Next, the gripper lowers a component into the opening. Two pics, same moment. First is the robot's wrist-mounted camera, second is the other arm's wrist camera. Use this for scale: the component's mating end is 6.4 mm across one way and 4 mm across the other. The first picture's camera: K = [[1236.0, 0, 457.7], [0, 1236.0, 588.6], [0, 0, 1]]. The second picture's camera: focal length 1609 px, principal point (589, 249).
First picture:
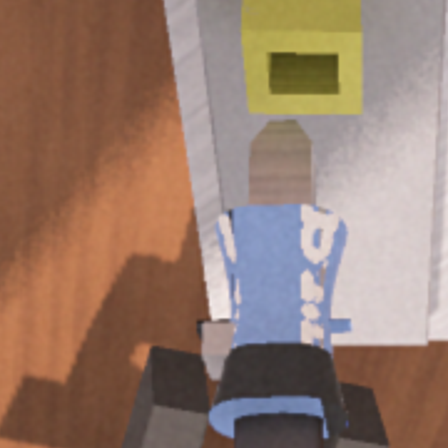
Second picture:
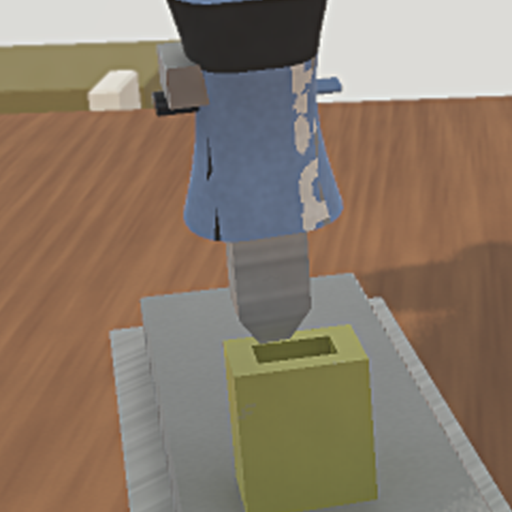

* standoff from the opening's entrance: 3.0 mm
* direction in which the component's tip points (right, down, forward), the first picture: [-0.03, -0.95, 0.32]
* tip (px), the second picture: (273, 336)
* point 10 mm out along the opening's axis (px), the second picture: (286, 246)
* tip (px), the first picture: (283, 125)
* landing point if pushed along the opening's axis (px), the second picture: (276, 367)
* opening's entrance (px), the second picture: (294, 349)
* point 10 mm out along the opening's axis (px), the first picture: (303, 135)
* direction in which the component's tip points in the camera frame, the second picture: [-0.04, 0.85, 0.53]
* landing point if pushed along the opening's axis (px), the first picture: (284, 107)
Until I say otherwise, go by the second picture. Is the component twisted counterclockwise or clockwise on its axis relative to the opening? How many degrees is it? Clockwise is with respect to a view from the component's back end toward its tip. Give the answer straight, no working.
3 degrees counterclockwise
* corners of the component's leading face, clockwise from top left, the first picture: (269, 120), (296, 119), (297, 130), (272, 131)
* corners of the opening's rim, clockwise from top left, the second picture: (251, 345), (329, 335), (338, 353), (257, 363)
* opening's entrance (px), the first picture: (303, 74)
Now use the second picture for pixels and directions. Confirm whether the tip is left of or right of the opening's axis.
left
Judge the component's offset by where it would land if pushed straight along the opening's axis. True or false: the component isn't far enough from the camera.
True
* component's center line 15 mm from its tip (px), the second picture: (262, 190)
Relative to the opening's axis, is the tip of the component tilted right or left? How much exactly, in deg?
1 degree left
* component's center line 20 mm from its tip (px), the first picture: (281, 291)
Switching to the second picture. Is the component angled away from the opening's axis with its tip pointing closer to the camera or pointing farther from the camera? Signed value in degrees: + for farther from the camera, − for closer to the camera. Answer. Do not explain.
+14
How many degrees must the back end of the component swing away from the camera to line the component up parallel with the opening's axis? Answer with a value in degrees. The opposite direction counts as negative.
+14
